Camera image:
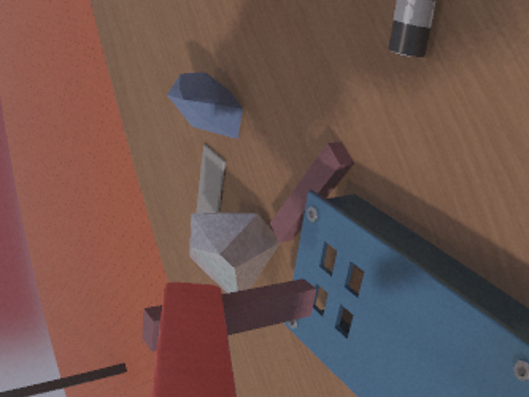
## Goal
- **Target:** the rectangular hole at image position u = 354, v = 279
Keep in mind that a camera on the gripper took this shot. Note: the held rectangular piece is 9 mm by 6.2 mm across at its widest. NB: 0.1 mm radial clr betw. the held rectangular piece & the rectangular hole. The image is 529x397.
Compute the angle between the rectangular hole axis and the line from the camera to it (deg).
51°
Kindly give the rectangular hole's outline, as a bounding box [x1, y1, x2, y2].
[344, 260, 364, 298]
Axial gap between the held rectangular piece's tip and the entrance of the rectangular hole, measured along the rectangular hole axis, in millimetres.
14.5 mm
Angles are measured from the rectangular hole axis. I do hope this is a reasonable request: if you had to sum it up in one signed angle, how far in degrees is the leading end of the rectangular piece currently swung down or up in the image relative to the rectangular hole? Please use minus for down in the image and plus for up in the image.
-3°
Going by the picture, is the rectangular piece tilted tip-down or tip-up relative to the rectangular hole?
tip-down
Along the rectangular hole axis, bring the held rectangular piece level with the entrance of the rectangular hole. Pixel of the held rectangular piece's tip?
[345, 286]
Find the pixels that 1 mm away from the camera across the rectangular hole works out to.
2.2
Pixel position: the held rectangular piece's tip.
[307, 297]
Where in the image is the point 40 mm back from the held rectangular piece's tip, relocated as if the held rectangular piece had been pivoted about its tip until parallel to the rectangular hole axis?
[179, 331]
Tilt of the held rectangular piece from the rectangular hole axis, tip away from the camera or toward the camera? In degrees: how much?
Away, 2°
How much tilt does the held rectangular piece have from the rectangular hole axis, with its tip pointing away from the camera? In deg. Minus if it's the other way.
2
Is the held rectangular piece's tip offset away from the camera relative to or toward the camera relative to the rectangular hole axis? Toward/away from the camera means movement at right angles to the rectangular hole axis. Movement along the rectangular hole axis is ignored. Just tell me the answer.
Away
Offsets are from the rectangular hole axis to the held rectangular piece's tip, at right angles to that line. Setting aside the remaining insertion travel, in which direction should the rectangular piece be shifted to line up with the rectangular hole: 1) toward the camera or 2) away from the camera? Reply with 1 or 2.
1
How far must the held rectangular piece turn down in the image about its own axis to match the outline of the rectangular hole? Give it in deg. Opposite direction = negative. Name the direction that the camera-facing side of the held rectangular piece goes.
3
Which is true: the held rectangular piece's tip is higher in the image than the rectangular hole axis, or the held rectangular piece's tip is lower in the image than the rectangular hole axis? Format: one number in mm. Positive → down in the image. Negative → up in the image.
1.2
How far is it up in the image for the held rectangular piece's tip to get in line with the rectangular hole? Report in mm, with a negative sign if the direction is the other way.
1.2
